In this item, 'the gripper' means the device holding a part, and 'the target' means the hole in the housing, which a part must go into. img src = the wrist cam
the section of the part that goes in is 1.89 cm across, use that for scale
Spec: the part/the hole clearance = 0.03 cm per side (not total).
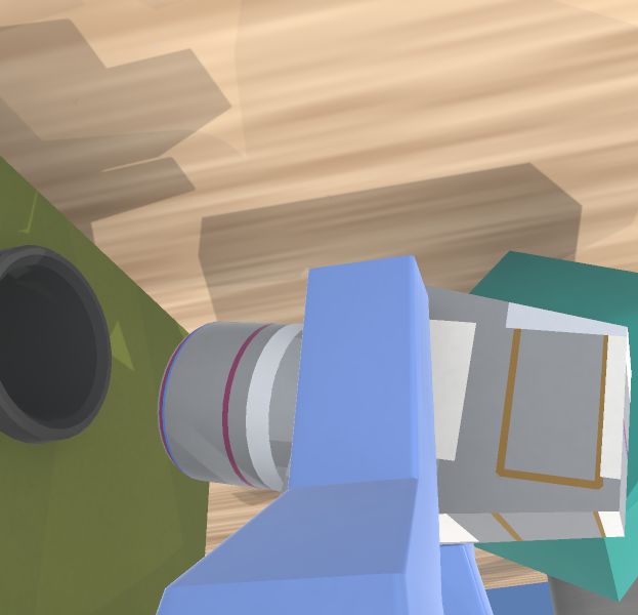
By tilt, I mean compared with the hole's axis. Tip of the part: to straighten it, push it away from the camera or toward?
Toward
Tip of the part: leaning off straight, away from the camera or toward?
Away
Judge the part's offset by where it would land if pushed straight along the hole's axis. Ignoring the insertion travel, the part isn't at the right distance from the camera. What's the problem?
It's too far from the camera.
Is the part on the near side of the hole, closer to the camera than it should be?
No
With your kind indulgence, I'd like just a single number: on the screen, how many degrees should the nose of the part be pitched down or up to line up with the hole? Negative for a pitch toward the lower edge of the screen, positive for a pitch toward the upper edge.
-11°
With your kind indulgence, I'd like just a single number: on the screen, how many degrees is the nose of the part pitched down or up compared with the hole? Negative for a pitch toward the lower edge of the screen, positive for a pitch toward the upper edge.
+11°
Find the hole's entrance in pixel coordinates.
(55, 340)
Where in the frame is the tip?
(210, 399)
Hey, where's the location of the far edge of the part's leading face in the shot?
(252, 390)
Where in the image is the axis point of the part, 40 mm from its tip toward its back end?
(542, 426)
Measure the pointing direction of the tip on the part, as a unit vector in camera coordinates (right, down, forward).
[-0.93, -0.02, 0.36]
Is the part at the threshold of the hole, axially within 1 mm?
No
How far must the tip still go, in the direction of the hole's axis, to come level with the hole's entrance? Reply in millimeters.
17.7 mm
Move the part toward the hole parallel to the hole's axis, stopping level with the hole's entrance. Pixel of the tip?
(76, 422)
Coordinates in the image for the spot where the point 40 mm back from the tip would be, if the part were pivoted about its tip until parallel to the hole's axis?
(540, 342)
